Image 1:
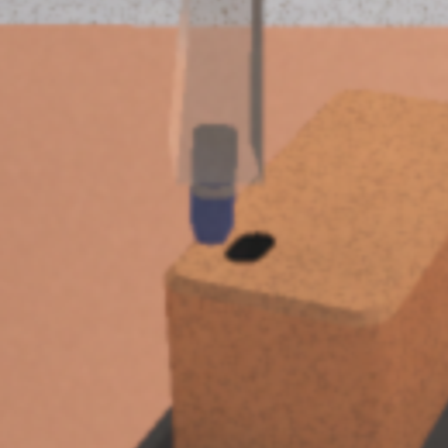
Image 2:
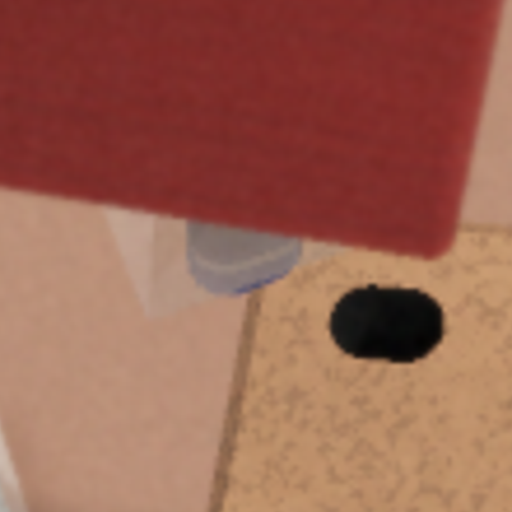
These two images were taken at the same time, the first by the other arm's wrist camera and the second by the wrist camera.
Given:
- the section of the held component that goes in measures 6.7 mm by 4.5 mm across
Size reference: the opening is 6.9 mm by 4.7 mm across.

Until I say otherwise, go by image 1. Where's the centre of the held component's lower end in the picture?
[210, 237]
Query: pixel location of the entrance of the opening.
[250, 247]
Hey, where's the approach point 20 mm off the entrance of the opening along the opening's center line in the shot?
[243, 81]
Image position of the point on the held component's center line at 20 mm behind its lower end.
[219, 51]
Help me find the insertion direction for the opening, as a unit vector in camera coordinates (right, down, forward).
[-0.02, 0.94, 0.33]
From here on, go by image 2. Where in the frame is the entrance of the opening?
[386, 323]
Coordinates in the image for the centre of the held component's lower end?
[244, 264]
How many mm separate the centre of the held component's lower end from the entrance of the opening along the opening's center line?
5 mm
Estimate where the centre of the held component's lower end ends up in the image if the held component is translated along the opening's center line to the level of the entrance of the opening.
[261, 302]
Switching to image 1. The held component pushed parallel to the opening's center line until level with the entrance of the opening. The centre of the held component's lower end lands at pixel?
[213, 283]
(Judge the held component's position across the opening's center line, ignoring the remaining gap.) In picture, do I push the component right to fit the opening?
Yes
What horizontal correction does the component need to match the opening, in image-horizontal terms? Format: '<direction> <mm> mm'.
right 4 mm
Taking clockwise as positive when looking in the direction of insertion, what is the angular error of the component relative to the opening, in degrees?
-31°
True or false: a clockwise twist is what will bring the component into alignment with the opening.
True
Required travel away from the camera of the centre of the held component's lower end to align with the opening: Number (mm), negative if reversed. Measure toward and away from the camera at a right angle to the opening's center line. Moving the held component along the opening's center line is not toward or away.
7
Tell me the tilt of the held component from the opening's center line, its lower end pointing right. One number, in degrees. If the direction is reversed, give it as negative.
-5
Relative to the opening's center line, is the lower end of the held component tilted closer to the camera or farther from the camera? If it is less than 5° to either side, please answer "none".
Closer
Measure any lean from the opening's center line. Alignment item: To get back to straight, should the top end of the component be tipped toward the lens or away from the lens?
The top end should be tipped 9° toward the lens.
